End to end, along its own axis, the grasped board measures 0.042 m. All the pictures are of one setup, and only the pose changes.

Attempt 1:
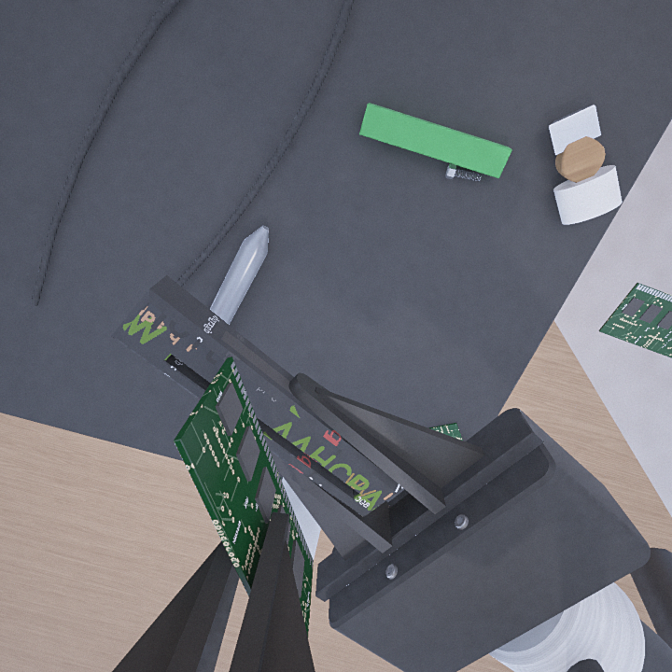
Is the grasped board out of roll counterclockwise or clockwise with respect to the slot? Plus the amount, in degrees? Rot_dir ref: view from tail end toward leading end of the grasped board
30 deg clockwise
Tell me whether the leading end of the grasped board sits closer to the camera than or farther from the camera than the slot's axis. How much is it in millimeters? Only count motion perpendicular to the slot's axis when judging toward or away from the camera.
5.4 mm farther
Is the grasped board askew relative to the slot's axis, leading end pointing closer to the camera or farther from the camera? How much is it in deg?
5 deg farther
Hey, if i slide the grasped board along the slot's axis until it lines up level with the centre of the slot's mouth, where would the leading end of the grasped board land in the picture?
[278, 448]
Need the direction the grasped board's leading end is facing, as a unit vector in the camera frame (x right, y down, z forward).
[0.01, -0.34, 0.94]

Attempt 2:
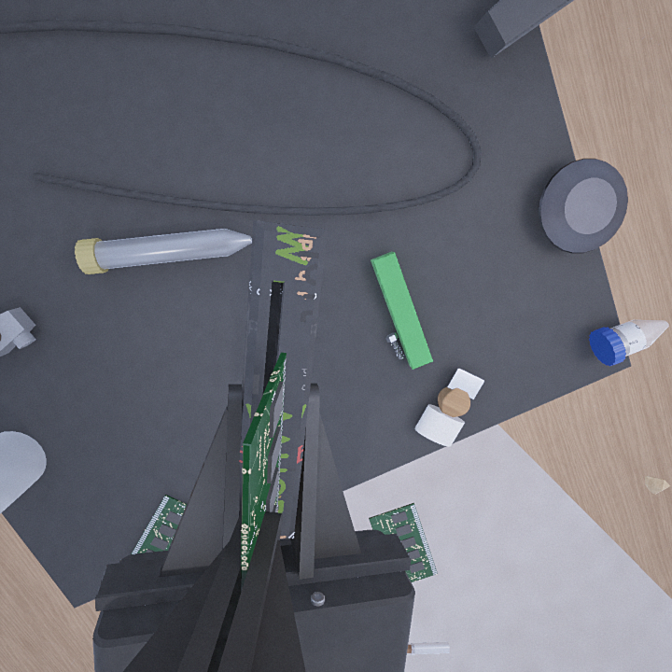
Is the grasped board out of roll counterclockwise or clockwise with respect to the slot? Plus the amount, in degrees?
2 deg counterclockwise
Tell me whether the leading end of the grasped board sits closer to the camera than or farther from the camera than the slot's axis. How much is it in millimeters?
17.1 mm farther
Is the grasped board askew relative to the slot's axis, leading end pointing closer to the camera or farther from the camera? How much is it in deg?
4 deg closer
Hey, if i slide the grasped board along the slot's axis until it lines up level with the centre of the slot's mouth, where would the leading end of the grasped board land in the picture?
[275, 456]
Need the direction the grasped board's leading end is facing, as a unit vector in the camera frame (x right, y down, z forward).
[0.05, -0.38, 0.92]

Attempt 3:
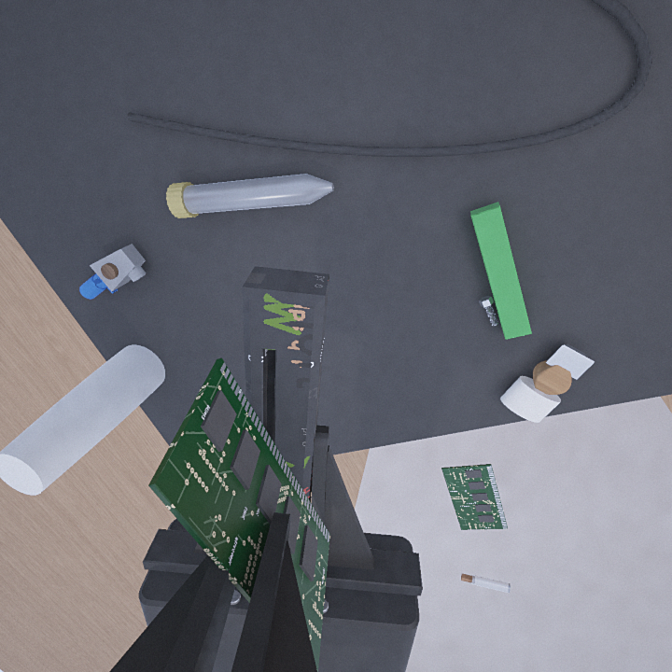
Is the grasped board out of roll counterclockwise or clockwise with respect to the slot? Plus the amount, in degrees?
26 deg counterclockwise
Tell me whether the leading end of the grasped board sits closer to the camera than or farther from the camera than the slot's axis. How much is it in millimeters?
1.7 mm closer
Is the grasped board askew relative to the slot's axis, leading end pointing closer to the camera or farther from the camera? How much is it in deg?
0 deg
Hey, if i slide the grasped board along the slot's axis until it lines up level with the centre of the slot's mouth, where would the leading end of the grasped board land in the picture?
[281, 456]
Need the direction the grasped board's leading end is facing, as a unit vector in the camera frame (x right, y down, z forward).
[0.07, -0.52, 0.85]

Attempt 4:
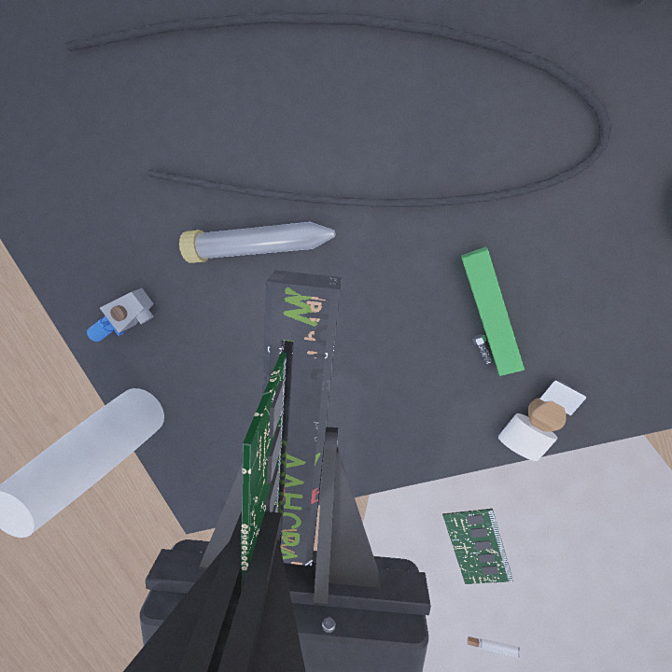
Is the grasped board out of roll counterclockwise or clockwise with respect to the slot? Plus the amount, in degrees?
0 deg
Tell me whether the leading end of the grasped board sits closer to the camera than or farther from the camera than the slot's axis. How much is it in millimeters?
0.0 mm
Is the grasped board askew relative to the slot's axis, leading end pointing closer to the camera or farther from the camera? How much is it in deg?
0 deg
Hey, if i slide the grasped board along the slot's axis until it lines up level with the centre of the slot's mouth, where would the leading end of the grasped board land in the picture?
[280, 454]
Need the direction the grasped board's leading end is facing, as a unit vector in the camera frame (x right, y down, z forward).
[0.05, -0.38, 0.92]

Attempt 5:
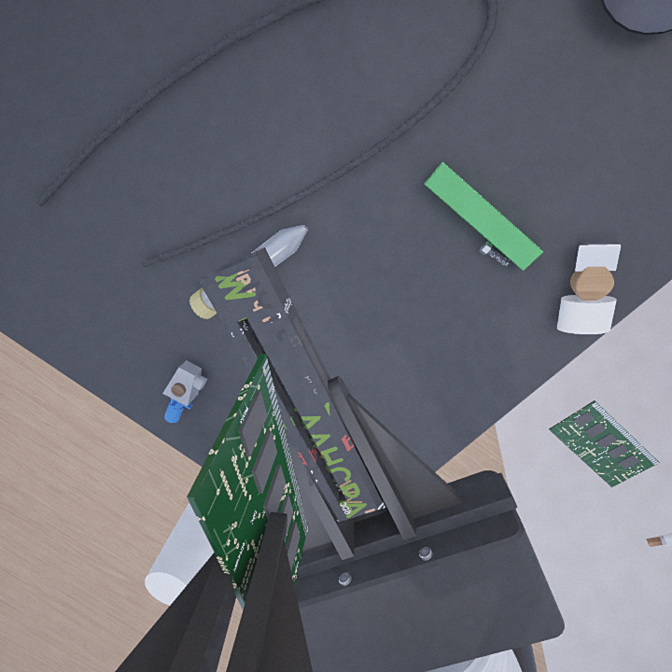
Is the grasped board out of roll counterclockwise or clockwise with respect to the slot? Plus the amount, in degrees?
20 deg clockwise
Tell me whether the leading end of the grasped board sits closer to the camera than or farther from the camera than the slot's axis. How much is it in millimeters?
0.6 mm closer
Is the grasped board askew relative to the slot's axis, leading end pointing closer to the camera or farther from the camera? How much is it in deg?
15 deg closer
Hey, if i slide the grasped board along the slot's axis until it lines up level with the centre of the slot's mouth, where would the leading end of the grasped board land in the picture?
[296, 418]
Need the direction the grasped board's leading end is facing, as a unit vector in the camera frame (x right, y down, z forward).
[0.17, -0.58, 0.80]

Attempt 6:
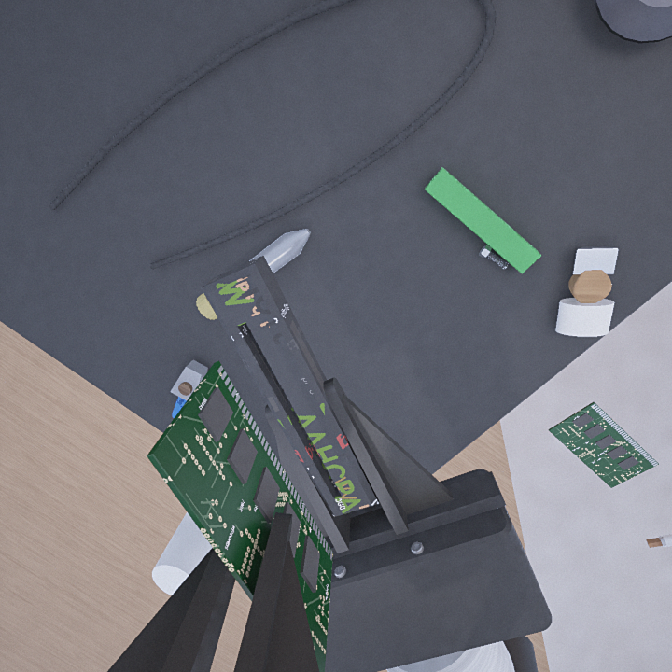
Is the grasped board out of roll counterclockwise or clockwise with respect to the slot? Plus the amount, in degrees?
0 deg
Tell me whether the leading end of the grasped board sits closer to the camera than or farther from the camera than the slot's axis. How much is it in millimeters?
0.4 mm farther
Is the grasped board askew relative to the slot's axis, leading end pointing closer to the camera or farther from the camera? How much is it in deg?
0 deg
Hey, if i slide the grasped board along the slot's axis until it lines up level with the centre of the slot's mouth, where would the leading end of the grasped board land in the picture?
[291, 419]
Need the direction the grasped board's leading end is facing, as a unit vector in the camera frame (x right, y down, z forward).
[0.05, -0.38, 0.92]

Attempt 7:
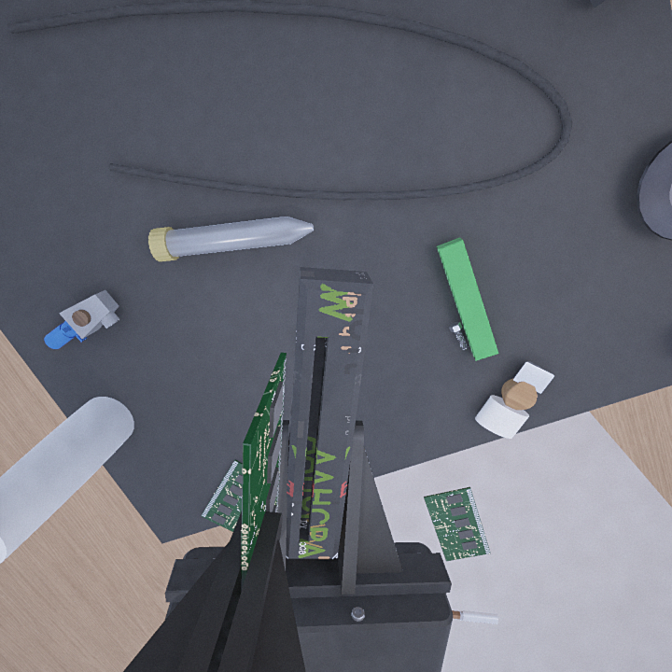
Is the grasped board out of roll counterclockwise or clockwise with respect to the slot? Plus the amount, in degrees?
0 deg
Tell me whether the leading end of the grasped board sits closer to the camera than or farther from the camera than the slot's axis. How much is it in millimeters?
1.4 mm farther
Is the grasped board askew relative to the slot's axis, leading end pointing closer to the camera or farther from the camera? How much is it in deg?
1 deg farther
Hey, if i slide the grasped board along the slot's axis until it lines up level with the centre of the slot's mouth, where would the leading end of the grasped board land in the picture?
[278, 455]
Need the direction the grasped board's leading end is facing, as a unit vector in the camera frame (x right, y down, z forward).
[0.05, -0.38, 0.92]

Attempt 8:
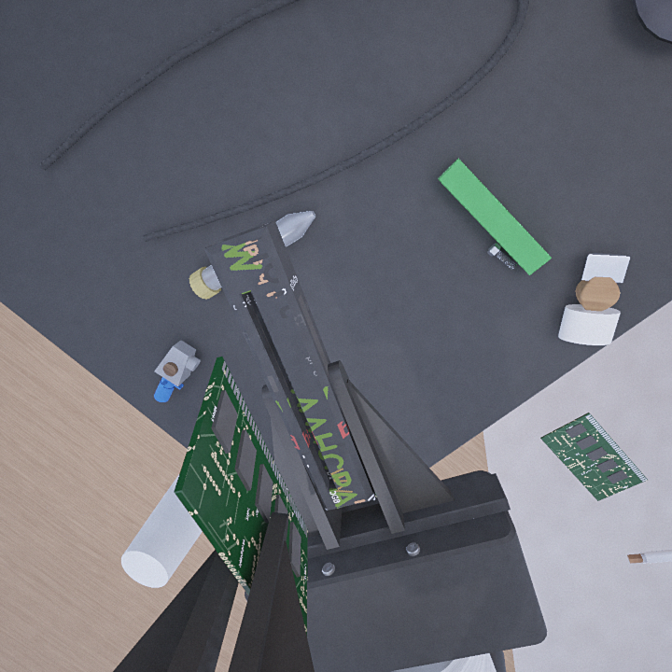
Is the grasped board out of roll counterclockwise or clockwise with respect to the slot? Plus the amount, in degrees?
5 deg clockwise
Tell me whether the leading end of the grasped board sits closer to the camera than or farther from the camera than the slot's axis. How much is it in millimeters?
9.9 mm farther
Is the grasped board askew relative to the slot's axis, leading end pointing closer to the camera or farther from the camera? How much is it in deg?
8 deg closer
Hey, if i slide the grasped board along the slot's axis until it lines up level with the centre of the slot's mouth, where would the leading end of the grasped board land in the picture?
[279, 422]
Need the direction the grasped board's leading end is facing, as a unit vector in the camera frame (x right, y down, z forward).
[-0.05, -0.54, 0.84]
